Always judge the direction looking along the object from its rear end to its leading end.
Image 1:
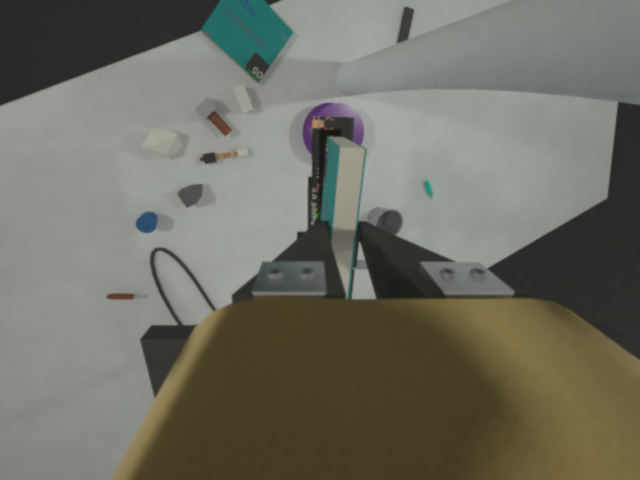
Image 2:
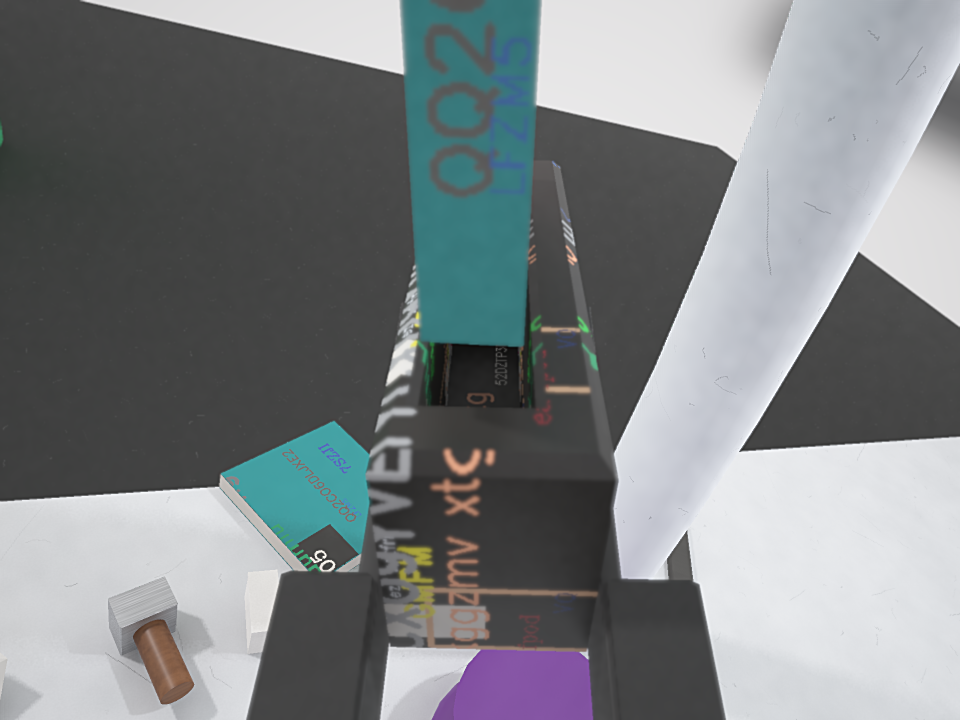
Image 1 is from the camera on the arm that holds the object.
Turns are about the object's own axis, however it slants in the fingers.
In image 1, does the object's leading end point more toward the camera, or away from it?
Away

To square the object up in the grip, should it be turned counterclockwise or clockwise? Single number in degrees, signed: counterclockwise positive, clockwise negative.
3.0

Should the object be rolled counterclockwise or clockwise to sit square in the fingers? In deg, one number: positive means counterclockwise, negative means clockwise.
3.0
